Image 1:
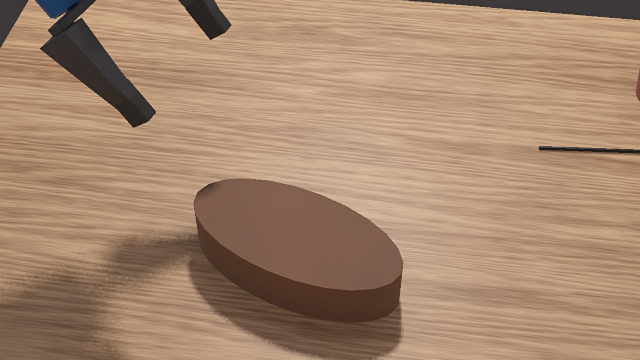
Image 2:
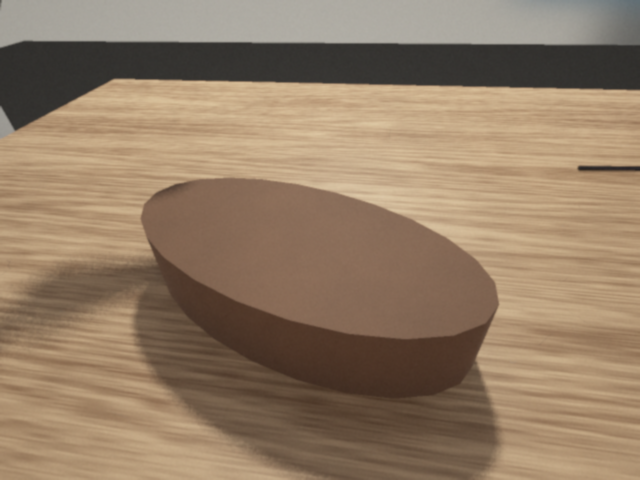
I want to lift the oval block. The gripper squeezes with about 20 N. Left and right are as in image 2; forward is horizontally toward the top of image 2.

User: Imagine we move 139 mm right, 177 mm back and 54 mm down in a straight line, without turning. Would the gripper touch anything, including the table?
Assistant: No
